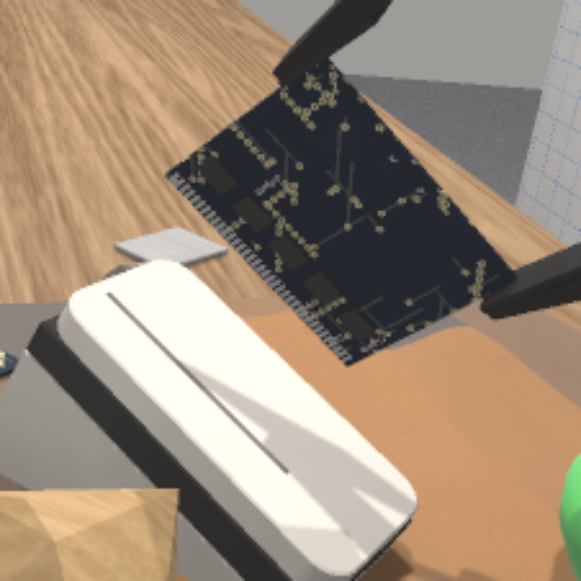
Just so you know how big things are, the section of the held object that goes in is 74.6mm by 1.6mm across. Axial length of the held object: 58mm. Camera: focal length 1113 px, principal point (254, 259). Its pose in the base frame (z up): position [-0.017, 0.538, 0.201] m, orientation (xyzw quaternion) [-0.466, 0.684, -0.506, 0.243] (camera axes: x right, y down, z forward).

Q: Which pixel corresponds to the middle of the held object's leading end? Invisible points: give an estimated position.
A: (259, 273)
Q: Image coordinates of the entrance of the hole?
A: (195, 380)
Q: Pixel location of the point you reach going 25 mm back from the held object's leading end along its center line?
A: (325, 232)
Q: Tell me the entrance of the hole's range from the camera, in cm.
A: 32.0 cm
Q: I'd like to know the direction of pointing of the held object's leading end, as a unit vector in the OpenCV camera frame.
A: [-0.68, 0.43, 0.59]
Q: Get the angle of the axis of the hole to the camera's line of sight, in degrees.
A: 51.4
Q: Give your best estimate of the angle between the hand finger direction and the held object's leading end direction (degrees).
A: 9.0
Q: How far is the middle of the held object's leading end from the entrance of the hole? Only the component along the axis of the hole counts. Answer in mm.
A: 38.6 mm
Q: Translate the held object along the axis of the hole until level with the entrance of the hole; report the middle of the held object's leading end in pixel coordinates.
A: (197, 367)
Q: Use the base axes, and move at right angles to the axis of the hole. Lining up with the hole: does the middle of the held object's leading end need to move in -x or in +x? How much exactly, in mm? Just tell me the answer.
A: 4.7 mm -x
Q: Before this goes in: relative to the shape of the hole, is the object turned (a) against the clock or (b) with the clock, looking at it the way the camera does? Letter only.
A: a
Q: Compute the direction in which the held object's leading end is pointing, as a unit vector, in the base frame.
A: [0.61, 0.35, -0.71]
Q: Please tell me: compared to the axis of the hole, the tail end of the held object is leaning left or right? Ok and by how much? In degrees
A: 20.0° right
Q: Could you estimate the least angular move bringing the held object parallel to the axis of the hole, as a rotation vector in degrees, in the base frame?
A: [-11, 18, 0]
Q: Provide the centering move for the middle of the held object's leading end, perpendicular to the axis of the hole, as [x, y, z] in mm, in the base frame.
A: [-4.7, 2.8, -1.2]
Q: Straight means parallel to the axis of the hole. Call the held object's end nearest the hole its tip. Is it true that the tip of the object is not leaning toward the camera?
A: Yes
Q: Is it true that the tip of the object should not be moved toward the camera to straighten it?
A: No
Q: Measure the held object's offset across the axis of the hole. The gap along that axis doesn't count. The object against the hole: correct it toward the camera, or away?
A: toward the camera
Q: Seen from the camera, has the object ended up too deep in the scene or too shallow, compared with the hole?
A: Too deep
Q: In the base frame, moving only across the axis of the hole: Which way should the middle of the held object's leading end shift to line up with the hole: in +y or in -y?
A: +y
